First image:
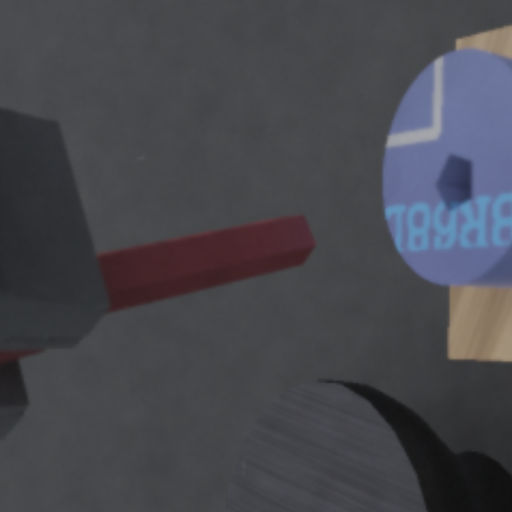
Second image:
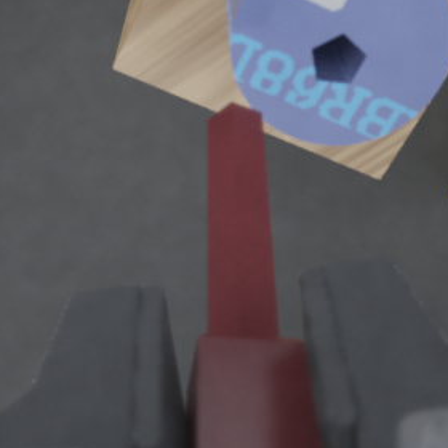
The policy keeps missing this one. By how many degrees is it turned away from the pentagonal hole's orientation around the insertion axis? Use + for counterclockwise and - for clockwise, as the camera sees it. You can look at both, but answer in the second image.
18°
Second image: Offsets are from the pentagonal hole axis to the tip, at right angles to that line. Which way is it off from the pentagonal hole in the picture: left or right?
Left
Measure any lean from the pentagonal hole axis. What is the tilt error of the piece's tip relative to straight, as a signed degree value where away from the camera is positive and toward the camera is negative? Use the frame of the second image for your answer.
-16°
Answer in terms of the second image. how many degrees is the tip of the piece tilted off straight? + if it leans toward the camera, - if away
+16°
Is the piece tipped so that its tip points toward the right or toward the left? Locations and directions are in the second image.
Its tip points toward the right.
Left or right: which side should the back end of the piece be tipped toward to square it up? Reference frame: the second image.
Right
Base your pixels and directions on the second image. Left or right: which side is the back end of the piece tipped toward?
Left
